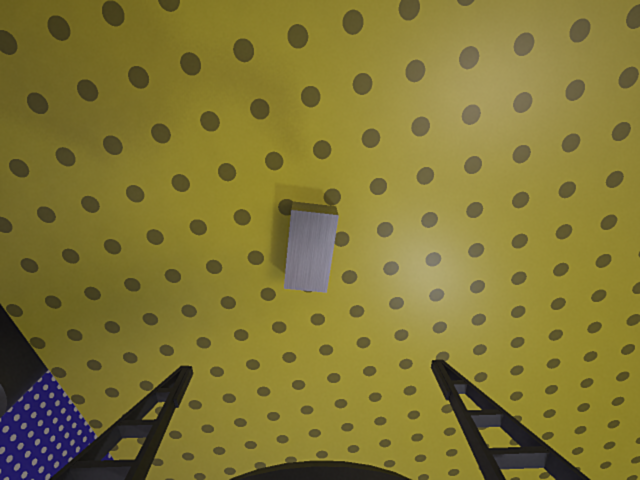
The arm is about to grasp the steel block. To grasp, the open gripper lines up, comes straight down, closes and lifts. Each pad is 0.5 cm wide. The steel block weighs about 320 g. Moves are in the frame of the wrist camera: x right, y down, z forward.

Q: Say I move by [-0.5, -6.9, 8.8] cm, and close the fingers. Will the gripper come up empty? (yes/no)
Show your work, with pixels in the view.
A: Open fingertips: [236, 222] and [381, 220]
Their height above the table: 0.9 cm
Way in: clear.
The fingers overlap it by 1.3 cm from their tips.
Width at the pads: 3.1 cm
Once gripped, the pads press on it about 5° from head-on.
Weight: about 320 g
Center of mass: [310, 247], 2.0 cm horizontally from the middle of where it's gripped
The pads can hold that.
Answer: no
